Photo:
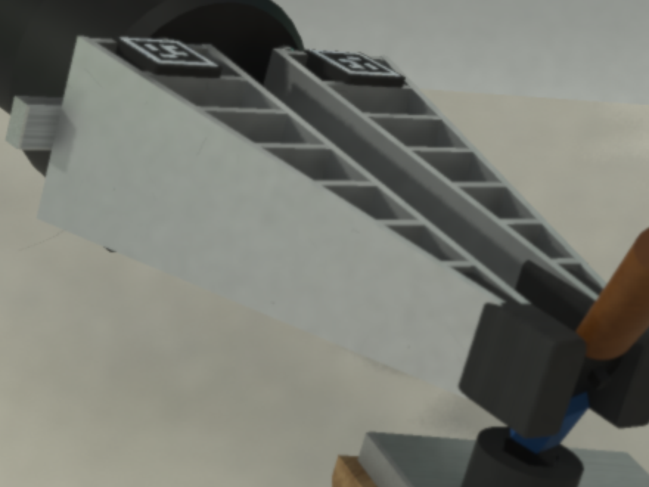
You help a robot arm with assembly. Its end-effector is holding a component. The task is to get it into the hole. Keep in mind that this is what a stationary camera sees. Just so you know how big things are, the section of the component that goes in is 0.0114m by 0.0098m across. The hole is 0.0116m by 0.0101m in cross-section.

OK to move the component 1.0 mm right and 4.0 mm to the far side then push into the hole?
No. That move goes the wrong way. Swing the component's rear end 13° left and 28° to the far side, pivoting on its tip. Twist it 22° clockwise, as seen from its rear end. Move the component 1.0 mm right and 4.0 mm to the near side. Then guide it straight in.
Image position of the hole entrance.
(530, 452)
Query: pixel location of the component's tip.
(532, 429)
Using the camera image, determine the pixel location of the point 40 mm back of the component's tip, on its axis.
(628, 306)
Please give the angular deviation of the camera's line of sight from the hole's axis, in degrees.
67°
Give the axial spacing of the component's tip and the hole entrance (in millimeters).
3.0 mm
